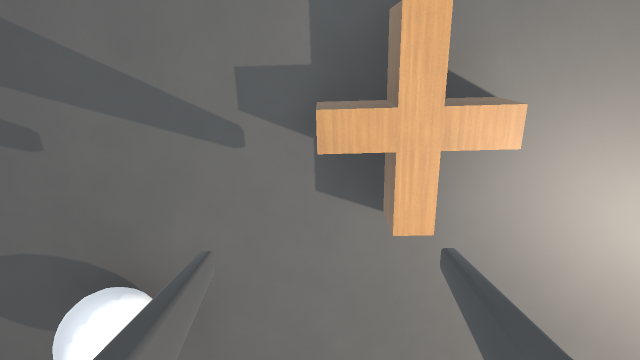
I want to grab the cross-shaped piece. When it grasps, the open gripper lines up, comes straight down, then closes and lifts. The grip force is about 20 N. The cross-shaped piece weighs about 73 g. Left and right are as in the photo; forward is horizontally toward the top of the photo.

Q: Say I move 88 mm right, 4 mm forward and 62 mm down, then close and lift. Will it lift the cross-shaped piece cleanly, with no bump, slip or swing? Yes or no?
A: No

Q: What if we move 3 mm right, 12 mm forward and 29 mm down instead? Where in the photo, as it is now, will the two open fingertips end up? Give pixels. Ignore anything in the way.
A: [235, 206] and [430, 203]

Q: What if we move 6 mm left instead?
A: [199, 260] and [425, 257]

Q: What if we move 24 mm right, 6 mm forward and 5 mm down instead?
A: [272, 240] and [495, 237]

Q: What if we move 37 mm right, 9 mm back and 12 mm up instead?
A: [301, 298] and [542, 296]

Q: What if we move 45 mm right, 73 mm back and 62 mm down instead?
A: [322, 309] and [468, 307]

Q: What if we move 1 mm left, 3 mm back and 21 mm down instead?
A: [225, 242] and [423, 239]

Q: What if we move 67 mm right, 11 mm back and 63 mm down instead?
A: [360, 220] and [519, 218]

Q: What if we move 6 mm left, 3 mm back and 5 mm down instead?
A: [204, 261] and [422, 259]
